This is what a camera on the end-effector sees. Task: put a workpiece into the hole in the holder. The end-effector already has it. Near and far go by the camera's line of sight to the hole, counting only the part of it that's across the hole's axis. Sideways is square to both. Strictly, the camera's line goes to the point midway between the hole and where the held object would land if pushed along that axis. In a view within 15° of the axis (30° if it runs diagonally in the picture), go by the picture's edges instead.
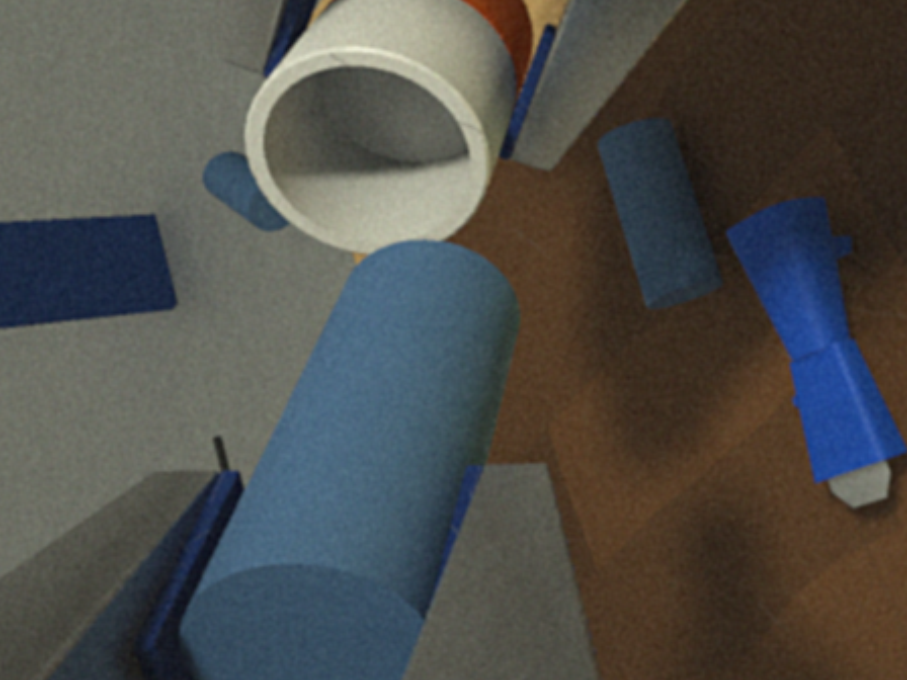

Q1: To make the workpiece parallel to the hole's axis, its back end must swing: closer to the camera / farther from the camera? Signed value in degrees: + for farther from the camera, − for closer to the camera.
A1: 0
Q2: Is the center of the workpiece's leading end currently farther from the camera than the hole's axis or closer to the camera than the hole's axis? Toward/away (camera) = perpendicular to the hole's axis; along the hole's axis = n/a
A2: Farther
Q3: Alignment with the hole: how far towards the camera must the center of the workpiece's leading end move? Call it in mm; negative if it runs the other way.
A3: 3.5
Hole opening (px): (368, 157)
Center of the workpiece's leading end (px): (431, 312)
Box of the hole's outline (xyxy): [263, 65, 470, 242]
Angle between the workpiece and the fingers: 0°
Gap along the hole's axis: 19.4 mm
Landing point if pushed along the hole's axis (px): (464, 220)
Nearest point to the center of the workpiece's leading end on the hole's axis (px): (320, 244)
